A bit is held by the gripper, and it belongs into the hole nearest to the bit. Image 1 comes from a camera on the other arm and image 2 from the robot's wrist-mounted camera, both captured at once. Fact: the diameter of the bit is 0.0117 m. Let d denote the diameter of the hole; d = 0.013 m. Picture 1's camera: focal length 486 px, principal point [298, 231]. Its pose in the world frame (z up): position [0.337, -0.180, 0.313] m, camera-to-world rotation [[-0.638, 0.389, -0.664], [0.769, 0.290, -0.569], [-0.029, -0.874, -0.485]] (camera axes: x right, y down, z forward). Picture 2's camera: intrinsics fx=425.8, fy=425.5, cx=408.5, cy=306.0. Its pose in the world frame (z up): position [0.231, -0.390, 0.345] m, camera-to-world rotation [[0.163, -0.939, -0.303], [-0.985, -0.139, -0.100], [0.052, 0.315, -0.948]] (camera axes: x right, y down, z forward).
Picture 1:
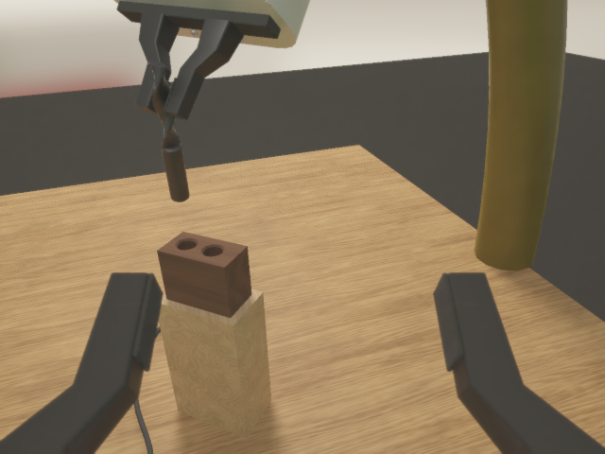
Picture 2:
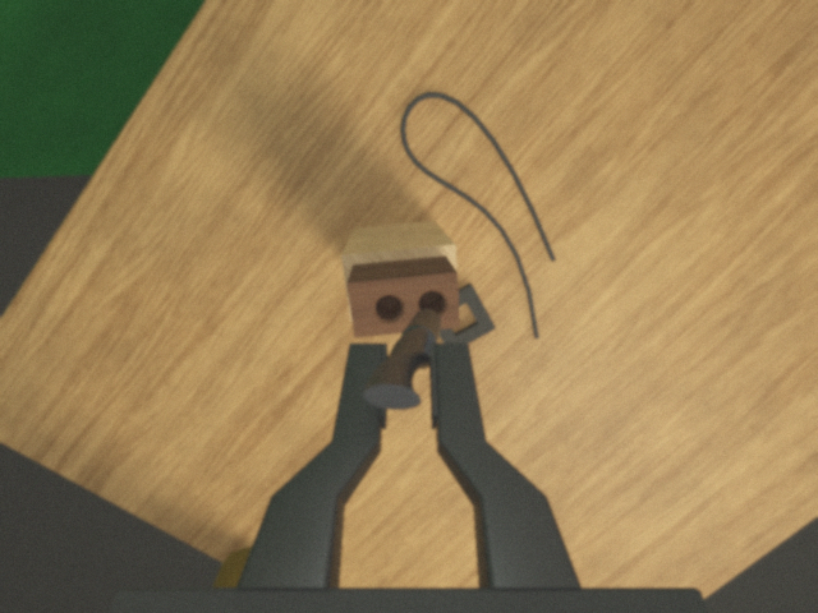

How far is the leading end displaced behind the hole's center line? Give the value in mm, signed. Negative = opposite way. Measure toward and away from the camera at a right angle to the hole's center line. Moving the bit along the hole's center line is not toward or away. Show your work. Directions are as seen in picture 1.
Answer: Picture 1: leading end at [180, 197], hole at [186, 244]
Picture 2: leading end at [427, 322], hole at [431, 304]
Let g be the gap along the axis, d the offset away from picture 1's camera, and s the offset to the right in picture 1
s ≈ 0.8 mm
In picture 1 it looks 29.3 mm out along the axis: 0.87 g + 0.49 d = 29.3
In picture 2 it looks 6.5 mm out along the axis: 0.33 g + 0.84 d + 0.44 s = 6.5
Solving: g = 38.0 mm, d = -7.6 mm
=> -7.6
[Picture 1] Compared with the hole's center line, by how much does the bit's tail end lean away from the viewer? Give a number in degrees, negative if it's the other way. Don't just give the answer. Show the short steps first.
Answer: If it were straight, the bit would be seen about 66° from end-on
It's seen about 52° from end-on
Its tail end leans 66 - 52 = 14° toward the viewer, so its leading end points away from the viewer
=> -14
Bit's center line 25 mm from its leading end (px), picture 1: [174, 164]
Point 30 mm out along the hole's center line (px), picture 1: [180, 203]
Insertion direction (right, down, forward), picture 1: [0.03, 0.87, 0.48]
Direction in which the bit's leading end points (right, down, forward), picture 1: [-0.03, 0.73, 0.68]
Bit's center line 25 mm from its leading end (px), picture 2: [421, 335]
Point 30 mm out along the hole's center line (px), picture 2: [439, 326]
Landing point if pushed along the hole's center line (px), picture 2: [420, 295]
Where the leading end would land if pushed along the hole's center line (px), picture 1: [188, 249]
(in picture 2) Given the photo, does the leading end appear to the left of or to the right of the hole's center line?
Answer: Left
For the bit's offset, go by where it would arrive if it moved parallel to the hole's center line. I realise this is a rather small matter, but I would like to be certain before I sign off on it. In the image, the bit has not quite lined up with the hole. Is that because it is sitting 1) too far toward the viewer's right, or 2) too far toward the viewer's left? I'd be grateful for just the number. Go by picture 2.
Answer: 2
